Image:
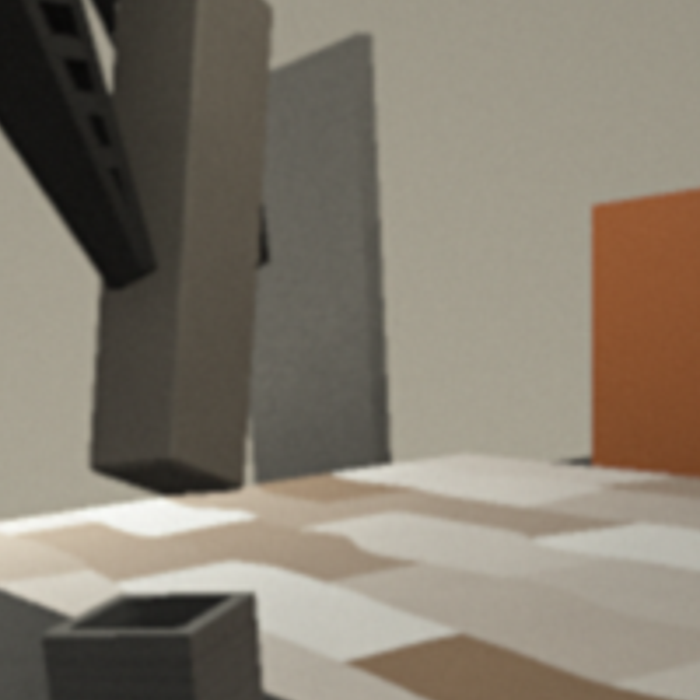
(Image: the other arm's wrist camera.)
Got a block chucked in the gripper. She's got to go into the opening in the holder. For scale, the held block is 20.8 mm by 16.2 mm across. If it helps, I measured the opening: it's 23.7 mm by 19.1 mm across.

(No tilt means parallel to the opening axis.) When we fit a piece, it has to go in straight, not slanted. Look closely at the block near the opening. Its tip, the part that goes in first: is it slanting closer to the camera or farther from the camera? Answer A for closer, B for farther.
A
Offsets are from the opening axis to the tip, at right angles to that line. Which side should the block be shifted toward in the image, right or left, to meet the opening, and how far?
Left, 4.4 mm
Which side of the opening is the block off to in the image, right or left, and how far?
Right, 4.4 mm
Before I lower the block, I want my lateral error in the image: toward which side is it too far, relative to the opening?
The right.
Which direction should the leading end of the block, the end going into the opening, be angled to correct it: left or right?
right
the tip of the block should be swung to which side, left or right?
right
